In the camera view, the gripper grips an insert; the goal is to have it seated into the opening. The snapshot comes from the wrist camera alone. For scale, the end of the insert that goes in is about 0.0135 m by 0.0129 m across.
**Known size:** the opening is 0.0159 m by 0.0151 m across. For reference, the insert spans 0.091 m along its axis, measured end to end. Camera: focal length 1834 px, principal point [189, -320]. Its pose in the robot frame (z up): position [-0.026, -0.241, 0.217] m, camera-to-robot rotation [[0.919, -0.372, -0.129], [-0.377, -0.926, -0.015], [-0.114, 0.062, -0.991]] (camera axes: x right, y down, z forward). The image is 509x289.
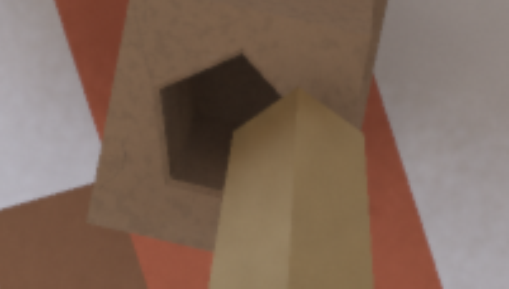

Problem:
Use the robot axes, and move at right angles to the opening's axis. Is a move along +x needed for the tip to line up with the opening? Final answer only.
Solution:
No
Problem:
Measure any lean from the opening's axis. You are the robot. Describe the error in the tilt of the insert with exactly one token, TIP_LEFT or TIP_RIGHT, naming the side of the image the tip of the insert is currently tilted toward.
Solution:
TIP_LEFT
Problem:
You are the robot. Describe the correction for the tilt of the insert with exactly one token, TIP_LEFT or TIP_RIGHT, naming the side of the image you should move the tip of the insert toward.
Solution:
TIP_RIGHT
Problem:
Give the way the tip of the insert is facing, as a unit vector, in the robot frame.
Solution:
[-0.04, 0.02, -1.00]
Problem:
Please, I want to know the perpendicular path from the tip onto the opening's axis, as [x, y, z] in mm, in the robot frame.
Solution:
[-6.7, 4.1, 0.0]
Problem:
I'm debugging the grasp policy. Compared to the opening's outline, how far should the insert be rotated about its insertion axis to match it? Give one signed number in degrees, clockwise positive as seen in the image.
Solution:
11.4°
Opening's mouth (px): [226, 130]
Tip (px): [298, 153]
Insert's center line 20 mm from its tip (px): [295, 223]
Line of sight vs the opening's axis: 18.2°
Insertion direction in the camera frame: [0.11, -0.06, 0.99]
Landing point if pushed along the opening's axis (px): [300, 144]
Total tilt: 2.3°
